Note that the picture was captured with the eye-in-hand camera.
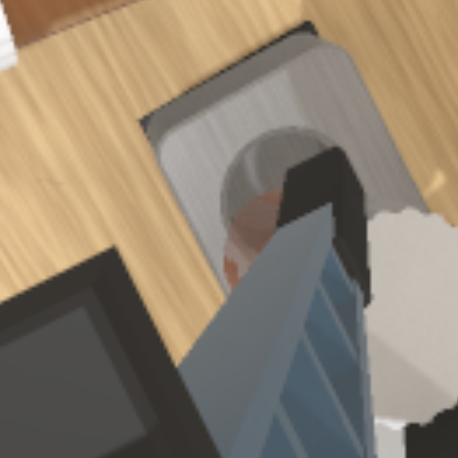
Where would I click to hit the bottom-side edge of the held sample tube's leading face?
(283, 311)

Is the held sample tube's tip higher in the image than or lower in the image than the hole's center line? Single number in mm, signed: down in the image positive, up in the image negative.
7

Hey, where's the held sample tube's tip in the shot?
(281, 252)

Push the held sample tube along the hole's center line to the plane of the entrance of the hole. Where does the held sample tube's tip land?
(268, 231)

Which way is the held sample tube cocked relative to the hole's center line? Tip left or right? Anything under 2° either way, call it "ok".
Left

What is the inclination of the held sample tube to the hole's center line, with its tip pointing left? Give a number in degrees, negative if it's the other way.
7.0

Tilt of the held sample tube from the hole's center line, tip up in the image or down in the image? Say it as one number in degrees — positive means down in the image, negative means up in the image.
6.2

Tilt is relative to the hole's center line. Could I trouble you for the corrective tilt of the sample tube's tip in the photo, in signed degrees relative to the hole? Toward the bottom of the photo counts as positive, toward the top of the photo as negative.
-6.2°

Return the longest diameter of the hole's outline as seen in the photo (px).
129

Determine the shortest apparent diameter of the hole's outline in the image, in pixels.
119

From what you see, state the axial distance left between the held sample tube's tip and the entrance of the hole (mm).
15

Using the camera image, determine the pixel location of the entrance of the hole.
(290, 198)

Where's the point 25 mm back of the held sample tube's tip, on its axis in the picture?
(325, 275)

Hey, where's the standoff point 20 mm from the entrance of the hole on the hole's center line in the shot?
(309, 222)

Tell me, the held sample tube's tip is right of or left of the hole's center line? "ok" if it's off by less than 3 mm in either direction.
Left

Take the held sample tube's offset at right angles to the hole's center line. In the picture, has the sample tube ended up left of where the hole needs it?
Yes

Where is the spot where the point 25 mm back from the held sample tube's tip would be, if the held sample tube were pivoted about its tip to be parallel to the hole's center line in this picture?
(308, 293)
